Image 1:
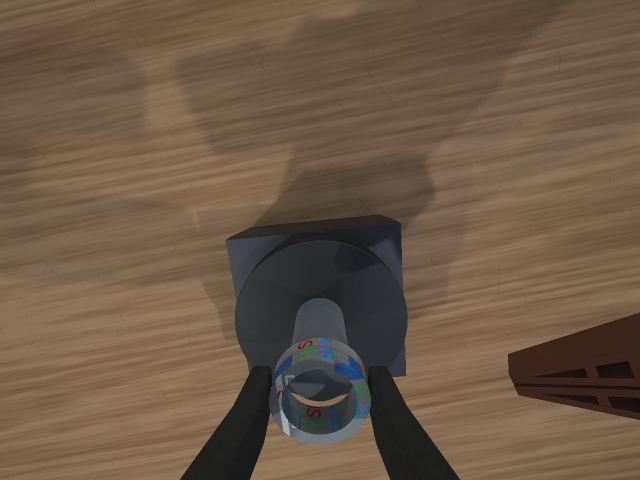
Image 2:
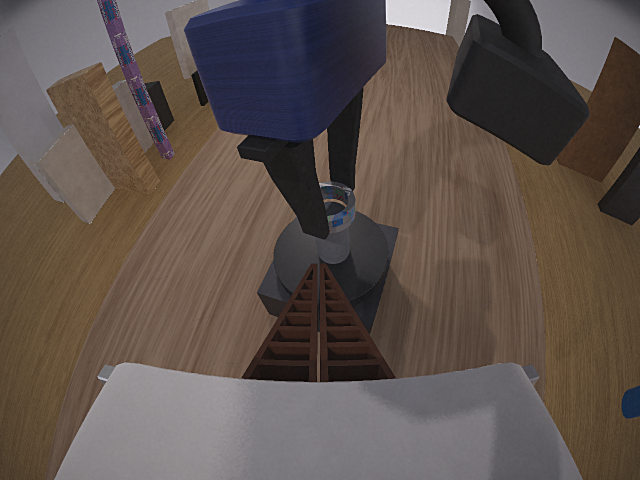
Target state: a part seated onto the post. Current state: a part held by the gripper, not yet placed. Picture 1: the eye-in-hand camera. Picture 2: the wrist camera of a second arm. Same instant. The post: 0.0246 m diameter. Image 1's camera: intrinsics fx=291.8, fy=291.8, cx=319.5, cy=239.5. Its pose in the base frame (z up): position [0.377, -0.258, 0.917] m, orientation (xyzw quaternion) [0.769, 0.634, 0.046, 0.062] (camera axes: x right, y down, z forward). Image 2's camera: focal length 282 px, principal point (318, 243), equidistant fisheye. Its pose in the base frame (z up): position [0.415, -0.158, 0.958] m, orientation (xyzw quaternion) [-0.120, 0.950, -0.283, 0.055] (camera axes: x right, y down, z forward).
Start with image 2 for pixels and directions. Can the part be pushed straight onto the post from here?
Yes. It's lined up and straight, so guide it straight on.
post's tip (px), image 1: (319, 374)
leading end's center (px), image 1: (320, 377)
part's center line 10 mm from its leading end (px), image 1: (320, 398)
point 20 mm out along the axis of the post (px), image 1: (319, 417)
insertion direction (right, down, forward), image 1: [0.00, -0.23, 0.97]
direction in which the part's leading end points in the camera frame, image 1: [0.00, -0.23, 0.97]
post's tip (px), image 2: (329, 215)
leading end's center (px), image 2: (329, 212)
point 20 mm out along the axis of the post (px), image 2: (326, 193)
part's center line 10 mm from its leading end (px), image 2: (328, 202)
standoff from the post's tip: 2.4 mm
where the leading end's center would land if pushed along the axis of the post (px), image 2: (329, 215)
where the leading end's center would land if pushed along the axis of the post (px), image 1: (320, 373)
